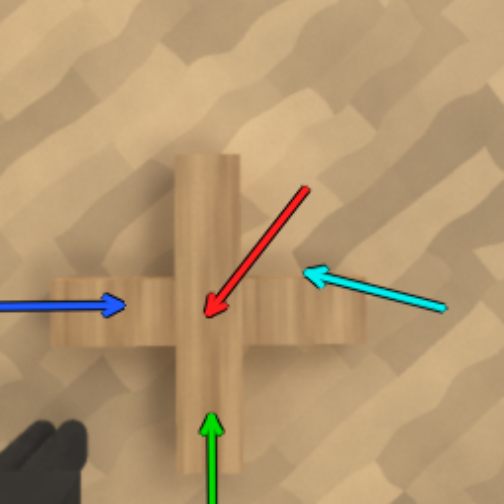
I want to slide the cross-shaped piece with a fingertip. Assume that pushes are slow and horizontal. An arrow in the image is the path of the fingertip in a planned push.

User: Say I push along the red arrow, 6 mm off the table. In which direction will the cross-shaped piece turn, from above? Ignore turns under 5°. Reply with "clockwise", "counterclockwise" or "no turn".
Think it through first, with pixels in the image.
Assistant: The push goes from (305, 189) to (208, 313).
In the image, it goes mostly down.
The center of mass is at (209, 309).
The push's line passes through the center of mass.
Pushing down, through the center of mass, slides it with almost no turn.
Answer: no turn
